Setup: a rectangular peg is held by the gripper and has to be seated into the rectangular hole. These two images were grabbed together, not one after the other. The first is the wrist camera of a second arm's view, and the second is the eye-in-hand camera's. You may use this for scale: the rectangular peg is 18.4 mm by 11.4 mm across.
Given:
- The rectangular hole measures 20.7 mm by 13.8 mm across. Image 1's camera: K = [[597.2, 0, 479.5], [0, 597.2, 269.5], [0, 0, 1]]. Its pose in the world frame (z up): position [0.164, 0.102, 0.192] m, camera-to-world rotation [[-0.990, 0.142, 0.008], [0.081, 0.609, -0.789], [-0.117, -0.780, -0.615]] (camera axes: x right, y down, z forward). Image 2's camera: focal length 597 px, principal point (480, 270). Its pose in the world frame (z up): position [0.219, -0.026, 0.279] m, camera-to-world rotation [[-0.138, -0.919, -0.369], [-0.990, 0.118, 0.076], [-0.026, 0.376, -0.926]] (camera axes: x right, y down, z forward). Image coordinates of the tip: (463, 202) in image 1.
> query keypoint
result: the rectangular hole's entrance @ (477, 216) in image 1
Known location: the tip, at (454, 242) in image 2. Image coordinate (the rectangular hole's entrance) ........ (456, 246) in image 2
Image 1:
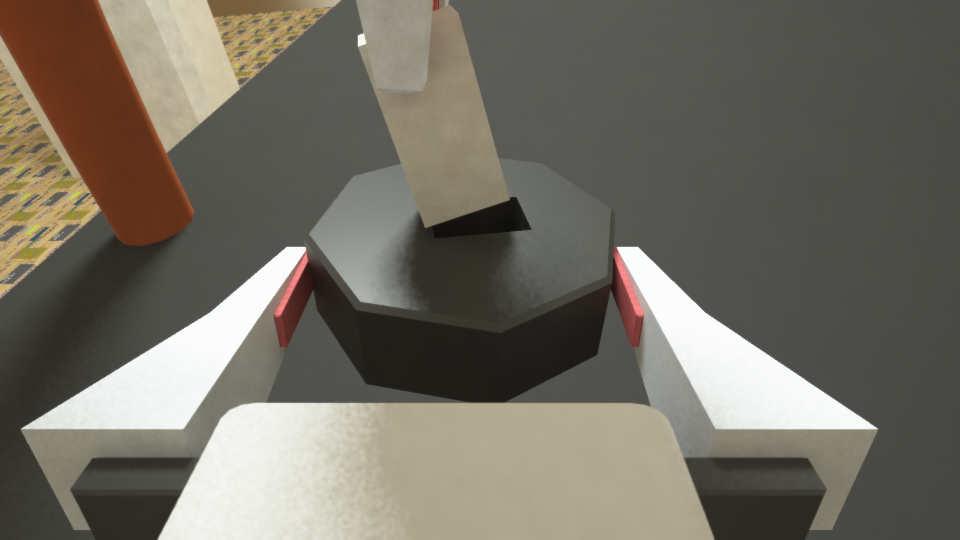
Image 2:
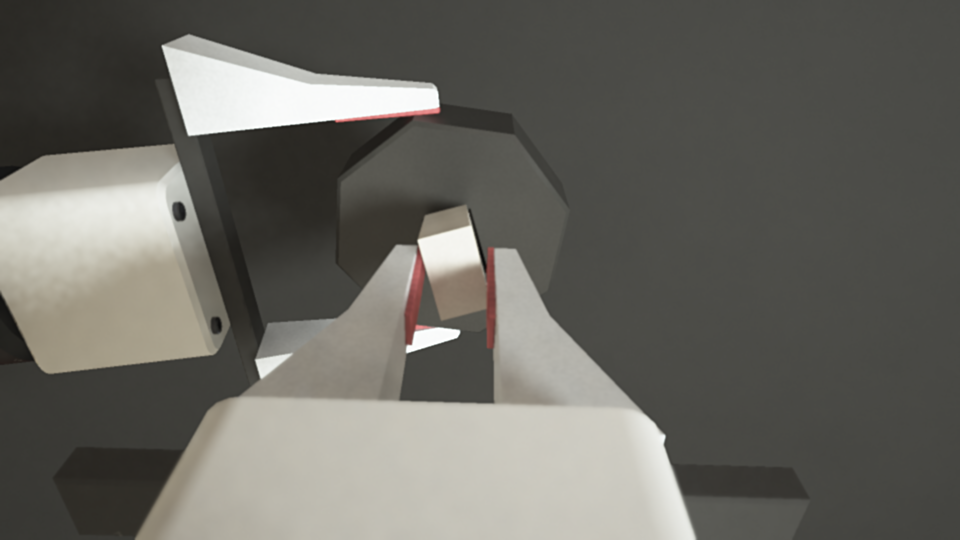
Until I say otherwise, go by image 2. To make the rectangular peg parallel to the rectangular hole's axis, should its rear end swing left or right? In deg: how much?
Left, 1°
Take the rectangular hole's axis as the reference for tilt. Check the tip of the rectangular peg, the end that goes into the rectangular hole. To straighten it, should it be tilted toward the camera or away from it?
Toward the camera
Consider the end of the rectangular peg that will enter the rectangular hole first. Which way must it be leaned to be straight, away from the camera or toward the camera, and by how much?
Toward the camera, 17°
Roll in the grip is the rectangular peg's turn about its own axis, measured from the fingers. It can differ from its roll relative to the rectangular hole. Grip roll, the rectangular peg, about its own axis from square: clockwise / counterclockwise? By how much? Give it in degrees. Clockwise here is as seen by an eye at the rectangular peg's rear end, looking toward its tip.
Counterclockwise, 16°
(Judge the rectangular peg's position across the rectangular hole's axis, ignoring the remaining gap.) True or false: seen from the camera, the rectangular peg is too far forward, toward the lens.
True
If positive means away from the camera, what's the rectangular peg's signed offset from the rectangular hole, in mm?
-3 mm
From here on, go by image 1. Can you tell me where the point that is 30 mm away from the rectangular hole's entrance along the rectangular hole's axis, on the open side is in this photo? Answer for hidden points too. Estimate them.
(481, 80)
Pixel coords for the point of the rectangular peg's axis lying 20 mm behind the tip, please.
(434, 114)
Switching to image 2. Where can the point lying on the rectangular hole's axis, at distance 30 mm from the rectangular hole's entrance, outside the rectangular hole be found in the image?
(451, 305)
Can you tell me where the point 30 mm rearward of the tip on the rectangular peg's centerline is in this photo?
(455, 266)
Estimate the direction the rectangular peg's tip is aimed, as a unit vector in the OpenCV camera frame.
[-0.05, -0.23, 0.97]
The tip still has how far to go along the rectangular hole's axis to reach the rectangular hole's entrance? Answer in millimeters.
3 mm
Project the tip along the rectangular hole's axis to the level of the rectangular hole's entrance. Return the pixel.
(454, 236)
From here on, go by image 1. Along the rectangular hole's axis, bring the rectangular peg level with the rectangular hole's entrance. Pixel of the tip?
(463, 216)
